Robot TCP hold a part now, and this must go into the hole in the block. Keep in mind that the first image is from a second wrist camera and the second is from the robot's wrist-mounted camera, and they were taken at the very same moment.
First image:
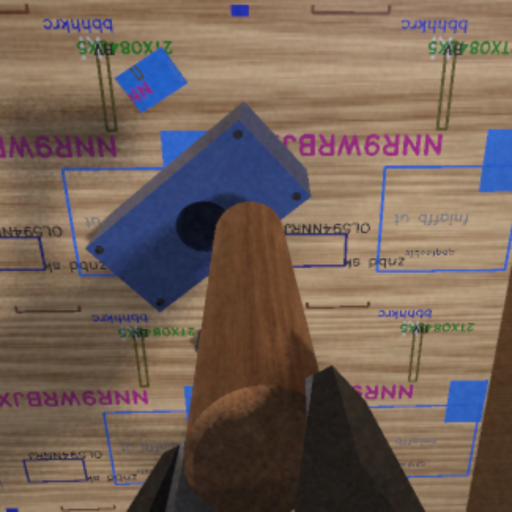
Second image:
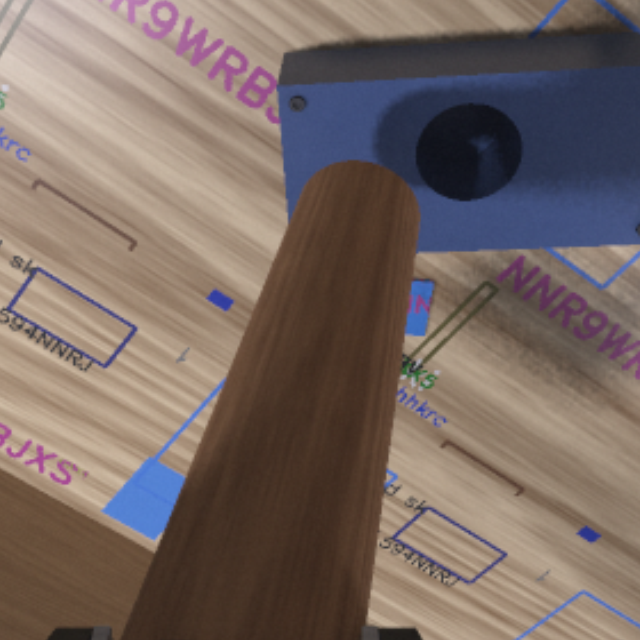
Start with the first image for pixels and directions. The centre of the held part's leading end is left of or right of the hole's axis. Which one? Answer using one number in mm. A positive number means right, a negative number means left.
21.8
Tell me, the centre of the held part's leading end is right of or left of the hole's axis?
right
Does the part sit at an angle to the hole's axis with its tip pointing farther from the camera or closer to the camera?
farther
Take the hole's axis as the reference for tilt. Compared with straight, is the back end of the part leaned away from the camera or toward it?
Toward the camera
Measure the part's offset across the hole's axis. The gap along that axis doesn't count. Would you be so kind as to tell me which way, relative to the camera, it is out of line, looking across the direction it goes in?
Toward the camera
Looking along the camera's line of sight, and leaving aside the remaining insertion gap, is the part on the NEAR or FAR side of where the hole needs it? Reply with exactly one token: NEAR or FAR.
NEAR
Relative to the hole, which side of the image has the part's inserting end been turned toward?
Left
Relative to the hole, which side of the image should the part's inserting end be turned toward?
Right
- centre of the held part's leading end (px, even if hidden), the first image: (249, 232)
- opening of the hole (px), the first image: (204, 226)
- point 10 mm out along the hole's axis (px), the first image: (201, 236)
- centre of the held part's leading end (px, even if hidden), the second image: (359, 210)
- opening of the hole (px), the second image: (468, 153)
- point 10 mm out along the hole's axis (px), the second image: (474, 167)
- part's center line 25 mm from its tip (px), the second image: (344, 268)
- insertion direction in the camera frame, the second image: [0.05, -0.40, 0.91]
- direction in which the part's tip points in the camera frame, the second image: [0.22, -0.47, 0.85]
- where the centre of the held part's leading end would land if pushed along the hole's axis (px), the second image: (355, 150)
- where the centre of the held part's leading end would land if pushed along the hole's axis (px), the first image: (253, 193)
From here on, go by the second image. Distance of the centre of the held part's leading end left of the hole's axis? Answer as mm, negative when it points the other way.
31.7
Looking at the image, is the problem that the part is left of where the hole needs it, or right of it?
It's left of it.
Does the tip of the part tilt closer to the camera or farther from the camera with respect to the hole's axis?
closer
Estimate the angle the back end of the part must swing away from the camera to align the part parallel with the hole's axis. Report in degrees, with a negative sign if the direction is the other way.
-2
